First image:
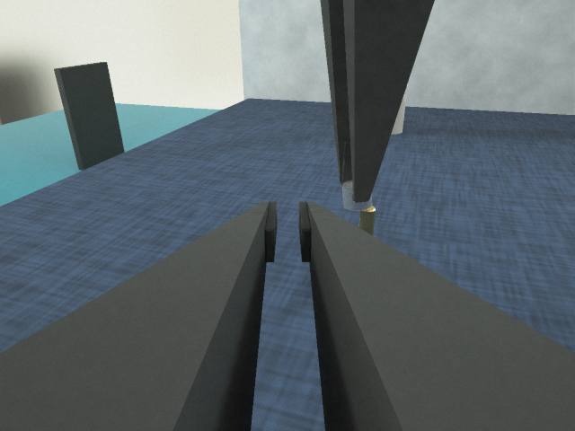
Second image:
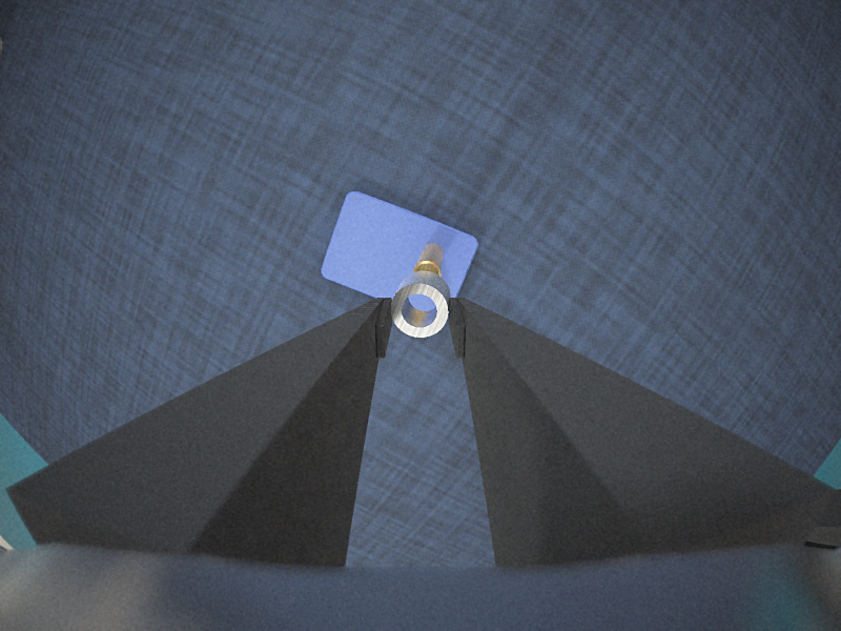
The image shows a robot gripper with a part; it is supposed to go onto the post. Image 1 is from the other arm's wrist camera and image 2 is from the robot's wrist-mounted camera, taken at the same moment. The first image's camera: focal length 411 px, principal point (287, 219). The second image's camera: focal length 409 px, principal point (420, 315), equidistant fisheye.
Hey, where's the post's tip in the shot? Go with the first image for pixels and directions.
(368, 207)

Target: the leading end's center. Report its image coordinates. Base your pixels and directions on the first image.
(357, 205)

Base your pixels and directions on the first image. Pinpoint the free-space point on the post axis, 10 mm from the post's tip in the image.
(369, 193)

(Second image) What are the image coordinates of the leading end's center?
(424, 295)

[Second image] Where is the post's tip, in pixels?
(426, 275)

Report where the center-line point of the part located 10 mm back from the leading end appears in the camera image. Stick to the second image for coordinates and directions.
(420, 306)

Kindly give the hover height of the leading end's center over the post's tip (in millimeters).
2 mm

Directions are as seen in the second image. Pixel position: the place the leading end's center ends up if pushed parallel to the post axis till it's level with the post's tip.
(424, 294)

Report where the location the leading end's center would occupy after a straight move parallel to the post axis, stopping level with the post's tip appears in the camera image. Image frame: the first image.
(357, 208)

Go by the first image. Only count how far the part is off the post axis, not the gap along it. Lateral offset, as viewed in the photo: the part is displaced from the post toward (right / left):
Left

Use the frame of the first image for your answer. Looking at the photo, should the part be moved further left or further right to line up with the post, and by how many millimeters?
Further right, 7 mm

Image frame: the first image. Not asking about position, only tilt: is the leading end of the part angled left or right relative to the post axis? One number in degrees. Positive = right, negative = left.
7

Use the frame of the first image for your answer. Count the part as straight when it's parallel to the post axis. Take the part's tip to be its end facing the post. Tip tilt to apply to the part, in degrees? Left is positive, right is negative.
+7°

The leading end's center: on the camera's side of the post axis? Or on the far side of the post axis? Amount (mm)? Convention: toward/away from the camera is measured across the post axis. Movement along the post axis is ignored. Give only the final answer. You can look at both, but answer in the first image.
Camera's side, 2 mm

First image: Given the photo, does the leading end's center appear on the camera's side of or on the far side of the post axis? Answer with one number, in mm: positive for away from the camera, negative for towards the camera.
-2

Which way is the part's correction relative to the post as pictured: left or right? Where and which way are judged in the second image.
Right

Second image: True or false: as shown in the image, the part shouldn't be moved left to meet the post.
True

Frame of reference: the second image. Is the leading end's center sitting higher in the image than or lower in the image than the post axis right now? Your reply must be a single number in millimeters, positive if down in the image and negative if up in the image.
7

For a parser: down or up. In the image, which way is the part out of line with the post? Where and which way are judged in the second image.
down
